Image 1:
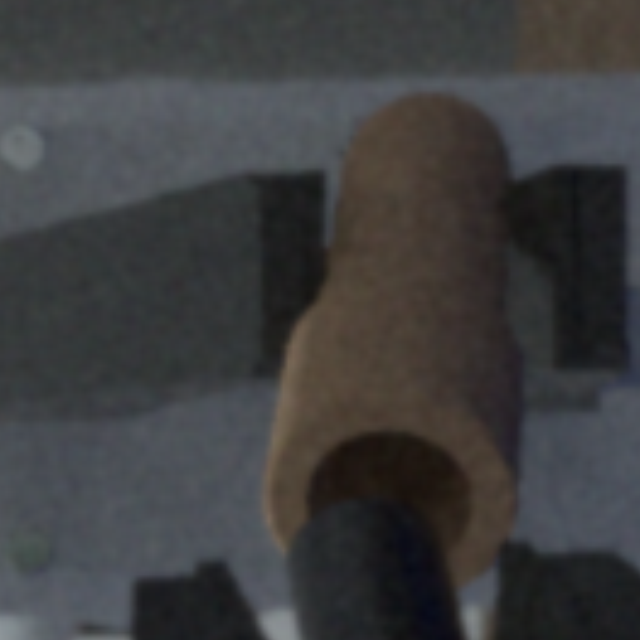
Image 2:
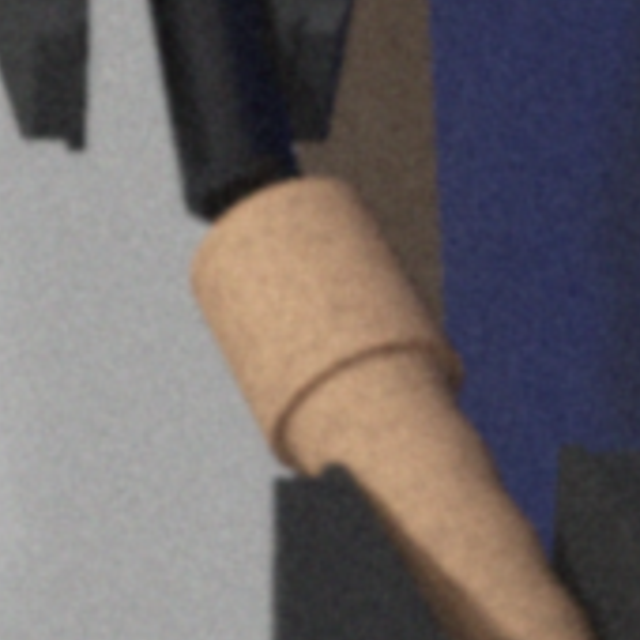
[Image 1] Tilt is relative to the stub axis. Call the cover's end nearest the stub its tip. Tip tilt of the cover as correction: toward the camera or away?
As correction, the tip should be tilted 9° away from the camera.

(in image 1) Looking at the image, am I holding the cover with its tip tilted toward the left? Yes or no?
Yes

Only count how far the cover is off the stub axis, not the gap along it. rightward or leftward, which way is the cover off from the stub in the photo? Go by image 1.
rightward

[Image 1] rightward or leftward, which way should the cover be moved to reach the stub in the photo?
leftward

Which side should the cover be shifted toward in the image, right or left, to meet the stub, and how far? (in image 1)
Left, 2 mm
